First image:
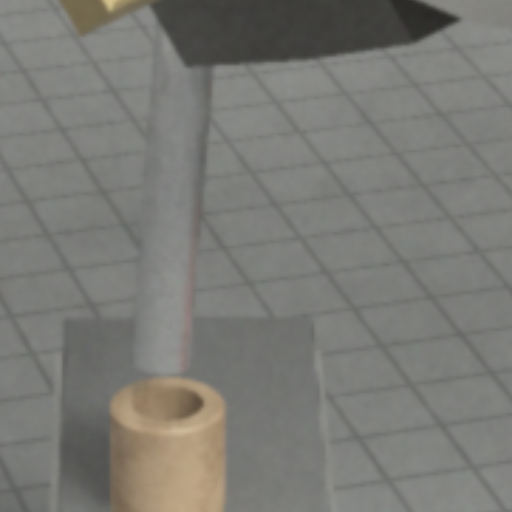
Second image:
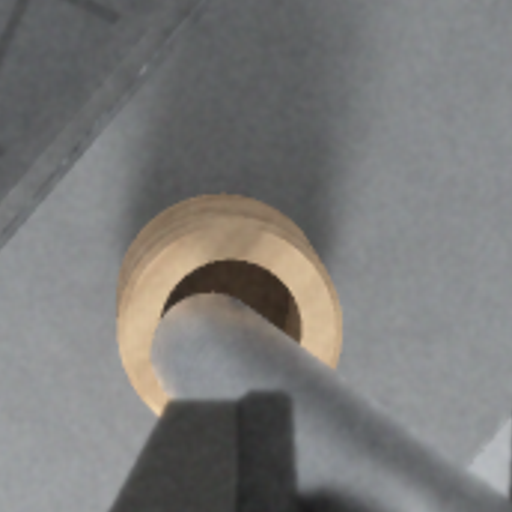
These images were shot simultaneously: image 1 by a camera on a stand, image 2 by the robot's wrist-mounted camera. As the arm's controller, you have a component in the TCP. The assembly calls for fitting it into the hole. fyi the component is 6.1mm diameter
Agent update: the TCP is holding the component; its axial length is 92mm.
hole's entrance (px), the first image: [167, 403]
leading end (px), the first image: [160, 362]
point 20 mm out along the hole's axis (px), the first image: [167, 227]
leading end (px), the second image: [210, 352]
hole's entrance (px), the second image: [230, 331]
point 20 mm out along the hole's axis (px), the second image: [249, 394]
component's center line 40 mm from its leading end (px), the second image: [366, 493]
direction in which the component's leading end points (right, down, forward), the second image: [-0.21, -0.19, 0.96]
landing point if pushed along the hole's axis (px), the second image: [206, 337]
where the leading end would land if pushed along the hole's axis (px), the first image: [160, 408]
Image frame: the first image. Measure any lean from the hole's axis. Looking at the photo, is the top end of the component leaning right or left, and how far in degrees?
Right, 4°
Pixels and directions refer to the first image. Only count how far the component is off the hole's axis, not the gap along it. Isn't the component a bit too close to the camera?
Yes
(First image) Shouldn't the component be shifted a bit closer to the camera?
No
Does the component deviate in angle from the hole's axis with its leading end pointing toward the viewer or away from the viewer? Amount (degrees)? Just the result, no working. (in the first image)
toward, 5°
